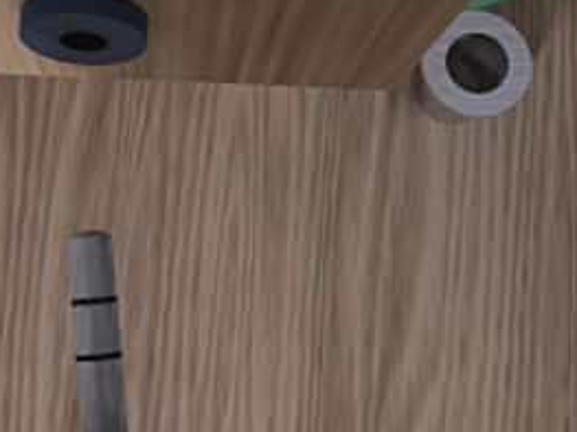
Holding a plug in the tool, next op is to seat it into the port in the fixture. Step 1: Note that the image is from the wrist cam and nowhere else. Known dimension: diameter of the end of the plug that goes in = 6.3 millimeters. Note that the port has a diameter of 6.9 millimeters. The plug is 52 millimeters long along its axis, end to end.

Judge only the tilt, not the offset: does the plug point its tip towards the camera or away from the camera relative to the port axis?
towards
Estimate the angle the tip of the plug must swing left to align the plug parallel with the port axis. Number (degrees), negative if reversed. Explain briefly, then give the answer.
Tip at (88, 231)
20 mm back along its center line: (100, 377)
If it were straight, that would be at (81, 379)
The difference has a component of 19.7 px right
At about 7.44 px/mm, that's 19.7 / 7.44 = 2.6 mm
Its tail end leans asin(2.6 / 20) = 7° that way, so its tip points left
Answer: -7
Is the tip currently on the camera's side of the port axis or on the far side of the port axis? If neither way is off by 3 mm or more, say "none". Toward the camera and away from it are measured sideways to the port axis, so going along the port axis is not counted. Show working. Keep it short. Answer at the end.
Tip at (88, 231), port at (83, 41)
Gap along the axis ≈ 27.4 mm
Pushed straight in, it lands at (98, 41)
Its miss has a component of 1.3 px towards the camera
Scale that way ≈ 2.83 px/mm
Offset = 1.3 / 2.83 = 0.5 mm
Answer: none
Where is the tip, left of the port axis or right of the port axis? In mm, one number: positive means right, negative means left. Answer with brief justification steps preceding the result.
Tip at (88, 231), port at (83, 41)
Gap along the axis ≈ 27.4 mm
Pushed straight in, it lands at (98, 41)
Its miss has a component of 14.8 px right
Scale that way ≈ 7.1 px/mm
Offset = 14.8 / 7.1 = 2.1 mm
Answer: +2.1
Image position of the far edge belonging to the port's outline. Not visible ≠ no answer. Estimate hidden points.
(83, 50)
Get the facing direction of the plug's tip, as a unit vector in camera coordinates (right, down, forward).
[-0.08, -1.00, 0.02]
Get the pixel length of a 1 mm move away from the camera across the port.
2.8
